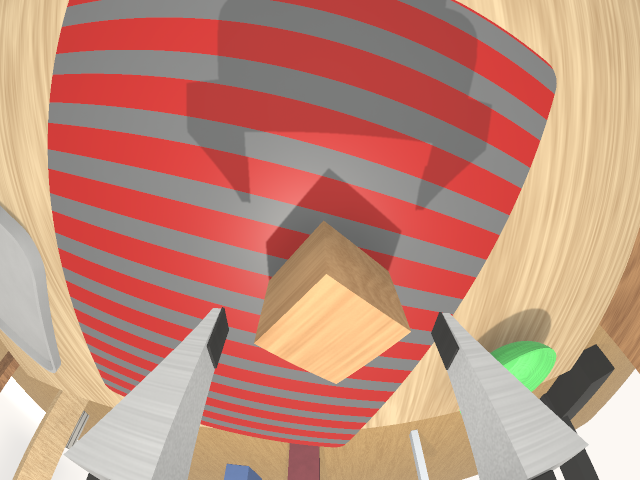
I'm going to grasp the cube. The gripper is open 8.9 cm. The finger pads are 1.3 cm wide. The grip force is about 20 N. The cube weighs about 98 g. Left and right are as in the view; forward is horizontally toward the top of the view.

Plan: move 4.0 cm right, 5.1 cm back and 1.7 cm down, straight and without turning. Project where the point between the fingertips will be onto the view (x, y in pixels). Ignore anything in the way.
(396, 363)

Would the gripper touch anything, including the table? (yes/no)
yes

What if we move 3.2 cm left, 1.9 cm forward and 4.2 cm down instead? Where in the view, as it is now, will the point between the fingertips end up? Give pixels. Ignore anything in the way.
(266, 237)

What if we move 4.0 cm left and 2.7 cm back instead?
(248, 362)
